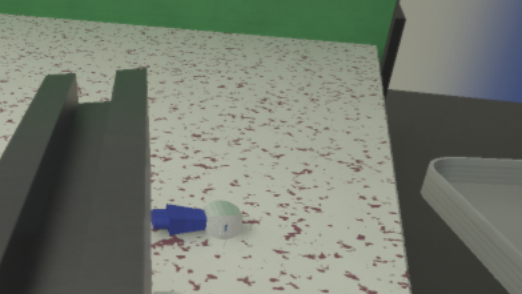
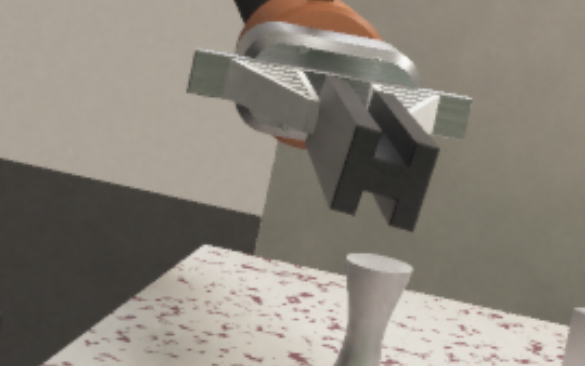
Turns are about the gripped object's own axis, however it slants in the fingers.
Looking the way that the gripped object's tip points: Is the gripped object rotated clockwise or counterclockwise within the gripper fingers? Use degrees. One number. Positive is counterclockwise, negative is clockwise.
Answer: 6
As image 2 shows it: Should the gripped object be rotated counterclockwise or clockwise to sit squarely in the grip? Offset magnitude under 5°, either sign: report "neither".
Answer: Counterclockwise
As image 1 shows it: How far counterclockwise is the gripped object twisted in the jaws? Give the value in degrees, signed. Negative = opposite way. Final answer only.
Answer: 6
